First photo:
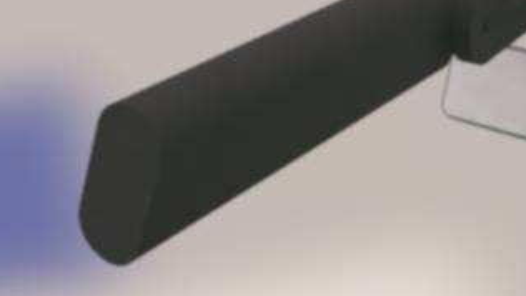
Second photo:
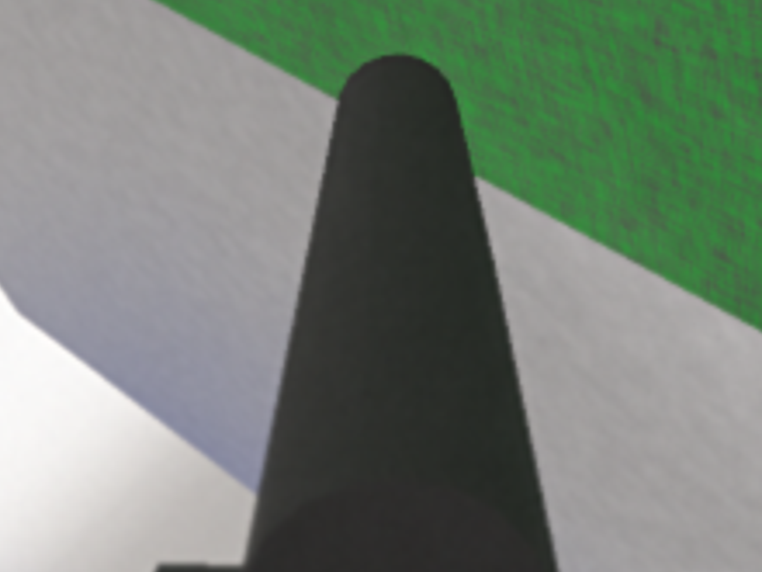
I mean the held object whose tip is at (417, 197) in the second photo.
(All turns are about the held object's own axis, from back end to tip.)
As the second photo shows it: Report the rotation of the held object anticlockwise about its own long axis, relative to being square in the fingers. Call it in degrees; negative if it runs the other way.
16
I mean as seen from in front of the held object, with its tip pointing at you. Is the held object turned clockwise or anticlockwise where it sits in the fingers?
Clockwise
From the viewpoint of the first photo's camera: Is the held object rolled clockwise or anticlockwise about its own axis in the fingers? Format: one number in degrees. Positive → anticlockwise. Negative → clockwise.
-16
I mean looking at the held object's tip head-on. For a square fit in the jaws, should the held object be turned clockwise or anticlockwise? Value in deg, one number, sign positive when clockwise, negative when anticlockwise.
-16
